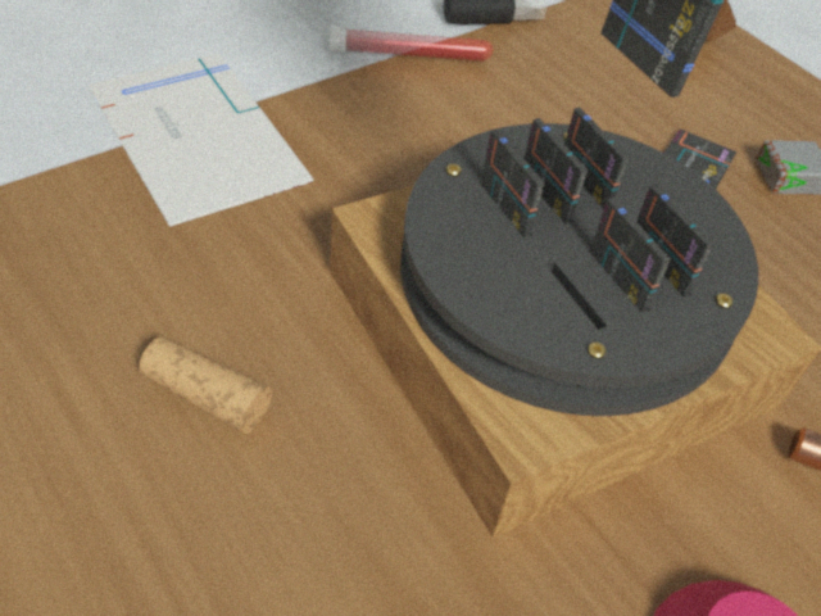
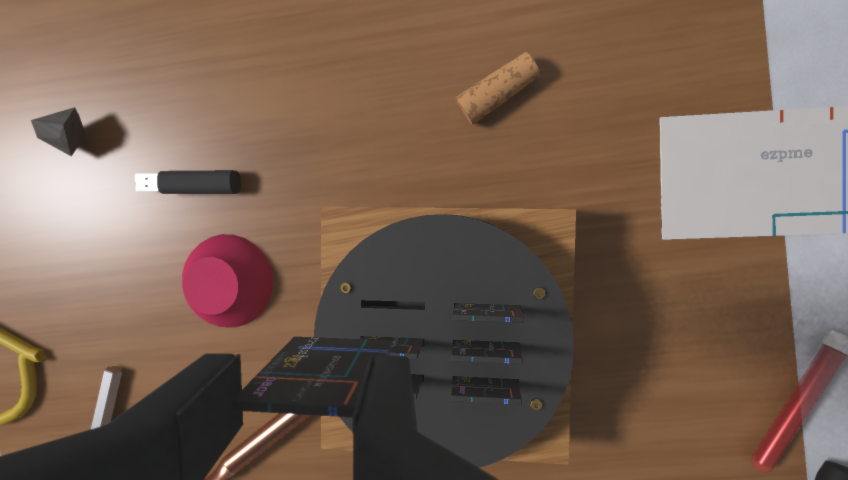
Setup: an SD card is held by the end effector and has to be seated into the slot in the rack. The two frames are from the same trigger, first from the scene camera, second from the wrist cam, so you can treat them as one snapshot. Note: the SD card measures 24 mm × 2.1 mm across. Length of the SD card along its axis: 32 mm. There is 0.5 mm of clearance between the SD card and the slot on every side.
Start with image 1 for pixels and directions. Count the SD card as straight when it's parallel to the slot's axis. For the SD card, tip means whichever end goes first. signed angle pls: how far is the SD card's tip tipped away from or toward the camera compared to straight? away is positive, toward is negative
-5.4°

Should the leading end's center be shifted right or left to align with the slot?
Right

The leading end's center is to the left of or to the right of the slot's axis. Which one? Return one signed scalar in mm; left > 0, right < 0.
3.1

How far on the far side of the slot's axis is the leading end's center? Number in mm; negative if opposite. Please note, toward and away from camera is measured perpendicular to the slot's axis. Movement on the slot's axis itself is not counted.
-3.0

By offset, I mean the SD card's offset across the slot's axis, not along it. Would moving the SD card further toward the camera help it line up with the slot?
No

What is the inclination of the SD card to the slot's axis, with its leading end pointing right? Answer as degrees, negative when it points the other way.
-4.3

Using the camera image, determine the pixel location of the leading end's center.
[637, 64]

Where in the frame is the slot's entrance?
[575, 294]

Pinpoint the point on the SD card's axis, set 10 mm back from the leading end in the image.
[656, 19]

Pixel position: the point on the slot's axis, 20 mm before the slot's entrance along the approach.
[593, 240]

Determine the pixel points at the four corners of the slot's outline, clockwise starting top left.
[545, 264], [554, 261], [607, 326], [598, 329]

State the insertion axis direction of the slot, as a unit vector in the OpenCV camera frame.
[-0.09, 0.65, 0.75]

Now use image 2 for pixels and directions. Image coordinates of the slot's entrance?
[392, 305]

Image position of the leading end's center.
[342, 342]

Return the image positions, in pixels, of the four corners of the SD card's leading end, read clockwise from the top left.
[294, 336], [391, 340], [391, 348], [294, 344]

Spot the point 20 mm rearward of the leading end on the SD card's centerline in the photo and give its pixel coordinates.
[316, 379]

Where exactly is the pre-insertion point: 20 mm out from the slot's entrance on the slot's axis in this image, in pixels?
[382, 315]

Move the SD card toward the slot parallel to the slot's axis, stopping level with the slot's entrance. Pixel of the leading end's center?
[393, 293]

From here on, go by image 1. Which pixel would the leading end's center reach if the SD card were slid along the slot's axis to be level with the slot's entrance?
[561, 298]
